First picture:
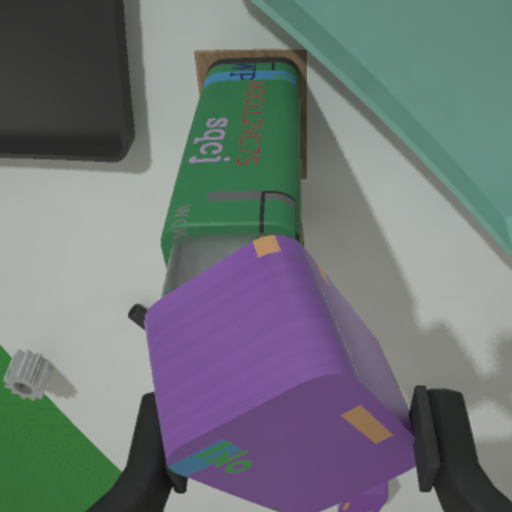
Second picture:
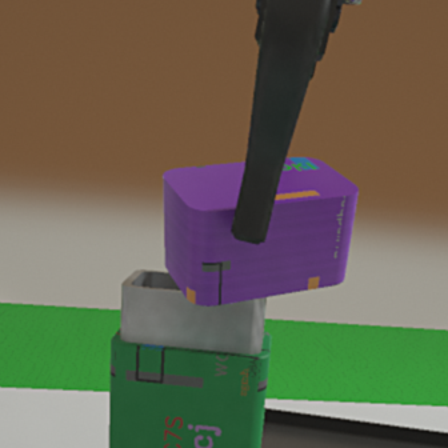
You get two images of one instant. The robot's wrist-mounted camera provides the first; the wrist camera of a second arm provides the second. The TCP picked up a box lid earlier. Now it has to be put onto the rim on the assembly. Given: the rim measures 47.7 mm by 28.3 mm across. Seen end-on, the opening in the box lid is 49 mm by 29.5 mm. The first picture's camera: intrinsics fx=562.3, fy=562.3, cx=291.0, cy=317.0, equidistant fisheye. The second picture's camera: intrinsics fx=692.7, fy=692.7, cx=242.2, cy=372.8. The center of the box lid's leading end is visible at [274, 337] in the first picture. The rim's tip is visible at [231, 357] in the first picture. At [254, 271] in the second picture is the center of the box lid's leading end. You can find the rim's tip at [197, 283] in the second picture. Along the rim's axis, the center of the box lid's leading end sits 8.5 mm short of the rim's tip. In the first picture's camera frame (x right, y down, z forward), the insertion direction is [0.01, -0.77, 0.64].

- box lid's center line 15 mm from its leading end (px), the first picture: [294, 396]
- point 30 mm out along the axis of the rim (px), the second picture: [203, 193]
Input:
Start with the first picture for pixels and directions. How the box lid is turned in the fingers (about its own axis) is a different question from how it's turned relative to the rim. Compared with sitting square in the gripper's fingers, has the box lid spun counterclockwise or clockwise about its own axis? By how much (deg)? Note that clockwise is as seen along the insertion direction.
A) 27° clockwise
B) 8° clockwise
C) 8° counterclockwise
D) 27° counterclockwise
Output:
D
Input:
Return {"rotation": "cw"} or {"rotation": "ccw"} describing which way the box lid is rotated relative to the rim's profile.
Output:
{"rotation": "ccw"}
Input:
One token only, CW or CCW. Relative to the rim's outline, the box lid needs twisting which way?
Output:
CW
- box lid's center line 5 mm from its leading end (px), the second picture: [255, 257]
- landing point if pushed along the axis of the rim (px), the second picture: [252, 297]
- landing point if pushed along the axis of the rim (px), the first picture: [275, 306]
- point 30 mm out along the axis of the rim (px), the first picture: [222, 469]
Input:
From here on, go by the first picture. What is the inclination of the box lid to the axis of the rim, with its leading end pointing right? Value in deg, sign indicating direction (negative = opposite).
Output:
-16
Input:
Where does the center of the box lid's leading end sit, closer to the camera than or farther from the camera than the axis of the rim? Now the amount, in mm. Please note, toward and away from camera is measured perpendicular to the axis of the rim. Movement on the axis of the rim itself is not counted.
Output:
20.4 mm closer
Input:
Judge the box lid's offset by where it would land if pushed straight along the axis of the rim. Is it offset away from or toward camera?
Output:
Toward
